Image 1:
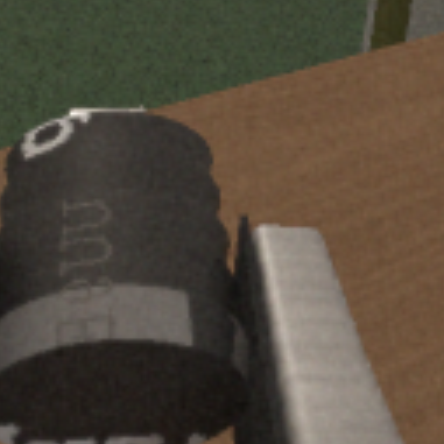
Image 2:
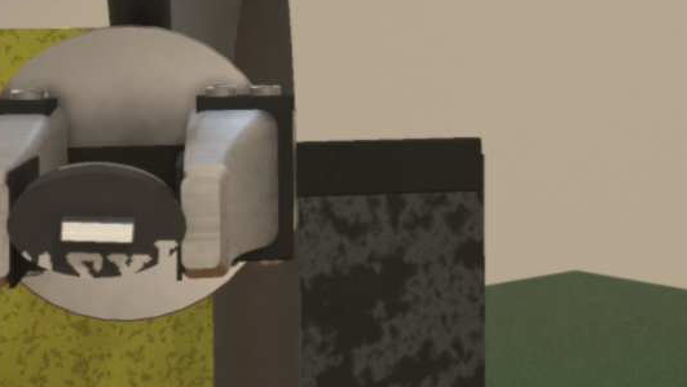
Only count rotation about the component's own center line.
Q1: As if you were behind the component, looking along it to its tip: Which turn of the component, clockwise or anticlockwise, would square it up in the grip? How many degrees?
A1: Clockwise, 5°
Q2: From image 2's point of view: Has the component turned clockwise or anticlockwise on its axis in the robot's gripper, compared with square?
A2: Clockwise
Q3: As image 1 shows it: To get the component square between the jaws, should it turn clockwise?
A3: Yes
